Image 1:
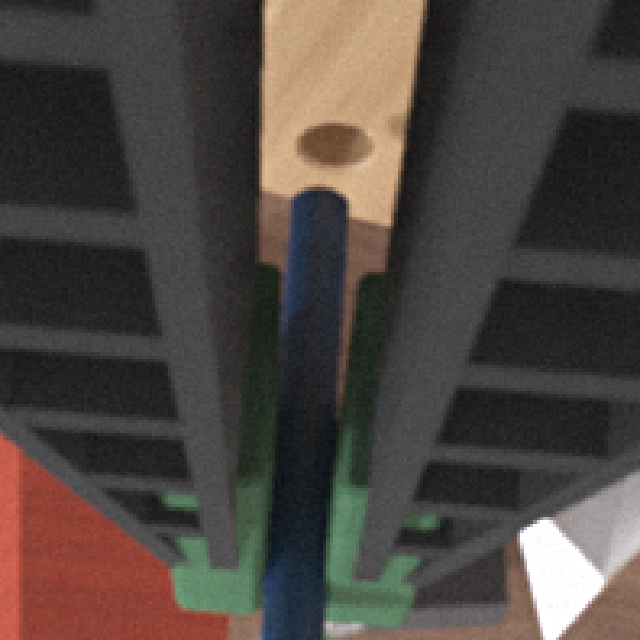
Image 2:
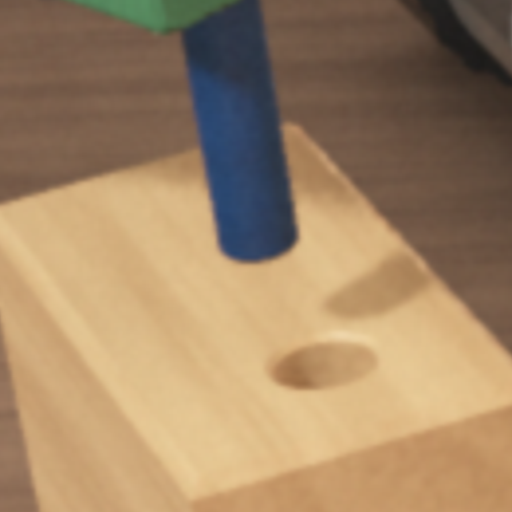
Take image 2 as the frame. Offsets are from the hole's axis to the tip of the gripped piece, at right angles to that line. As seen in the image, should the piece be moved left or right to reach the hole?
Right
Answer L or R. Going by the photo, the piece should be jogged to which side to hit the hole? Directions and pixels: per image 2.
R
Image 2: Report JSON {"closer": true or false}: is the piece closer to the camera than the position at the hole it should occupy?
{"closer": false}
